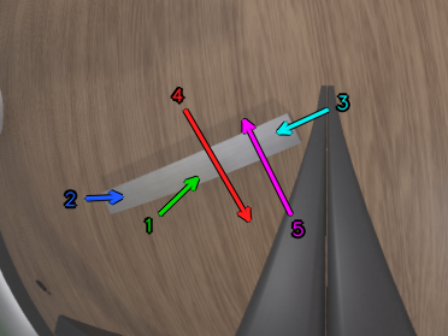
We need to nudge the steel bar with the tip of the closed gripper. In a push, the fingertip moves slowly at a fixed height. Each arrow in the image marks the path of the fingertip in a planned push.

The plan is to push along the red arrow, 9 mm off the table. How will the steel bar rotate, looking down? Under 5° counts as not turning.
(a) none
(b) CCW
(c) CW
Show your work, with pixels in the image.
The push goes from (185, 110) to (248, 219).
In the image, it goes mostly down.
The center of mass is at (182, 174).
The push's line passes right of the center of mass.
Pushing down, right of the center of mass, turns it clockwise.
Answer: c
